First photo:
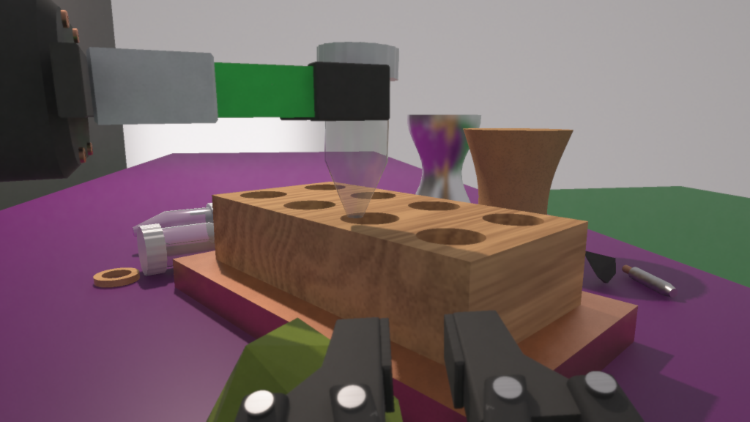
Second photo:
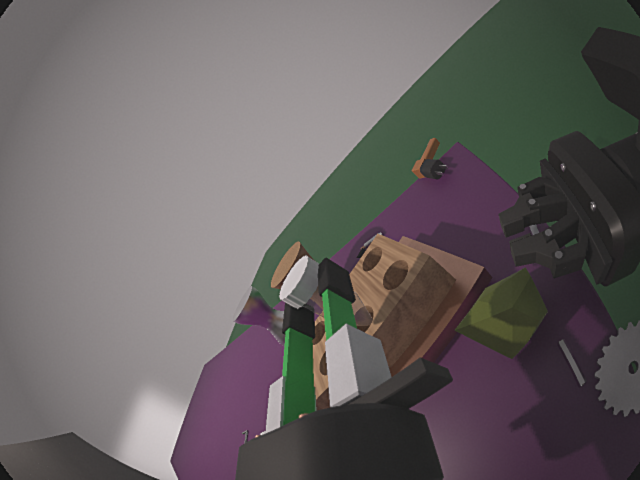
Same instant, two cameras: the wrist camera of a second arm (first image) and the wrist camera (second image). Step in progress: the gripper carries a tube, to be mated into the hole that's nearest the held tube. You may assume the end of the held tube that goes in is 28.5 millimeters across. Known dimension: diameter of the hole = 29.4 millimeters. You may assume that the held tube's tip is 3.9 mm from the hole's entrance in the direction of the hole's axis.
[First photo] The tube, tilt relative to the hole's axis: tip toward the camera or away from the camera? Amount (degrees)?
toward, 1°

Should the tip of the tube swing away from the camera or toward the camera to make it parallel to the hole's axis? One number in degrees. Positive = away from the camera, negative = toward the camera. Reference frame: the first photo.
1

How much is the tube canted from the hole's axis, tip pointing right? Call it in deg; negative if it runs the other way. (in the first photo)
-1

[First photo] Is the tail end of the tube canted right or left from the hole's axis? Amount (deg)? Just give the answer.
right, 1°

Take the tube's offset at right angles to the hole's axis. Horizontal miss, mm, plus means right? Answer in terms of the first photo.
-7.0 mm

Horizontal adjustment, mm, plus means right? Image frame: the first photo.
7.0 mm

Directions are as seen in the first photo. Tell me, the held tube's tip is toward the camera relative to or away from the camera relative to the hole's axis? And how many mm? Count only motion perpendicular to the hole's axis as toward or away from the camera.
toward, 15.4 mm

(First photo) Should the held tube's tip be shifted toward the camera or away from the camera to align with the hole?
away
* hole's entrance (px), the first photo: (369, 218)
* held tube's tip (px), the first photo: (355, 216)
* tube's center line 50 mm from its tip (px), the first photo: (357, 105)
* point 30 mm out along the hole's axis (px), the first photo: (369, 157)
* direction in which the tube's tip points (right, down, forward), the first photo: [-0.03, 0.98, 0.18]
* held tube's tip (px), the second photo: (369, 321)
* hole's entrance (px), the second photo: (361, 320)
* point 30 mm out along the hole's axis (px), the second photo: (335, 306)
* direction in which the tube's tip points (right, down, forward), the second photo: [0.80, 0.54, 0.26]
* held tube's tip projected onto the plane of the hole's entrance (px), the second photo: (373, 323)
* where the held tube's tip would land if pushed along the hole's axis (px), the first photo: (355, 225)

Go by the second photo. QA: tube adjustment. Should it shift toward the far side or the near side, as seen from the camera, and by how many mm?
Far side, 16.7 mm
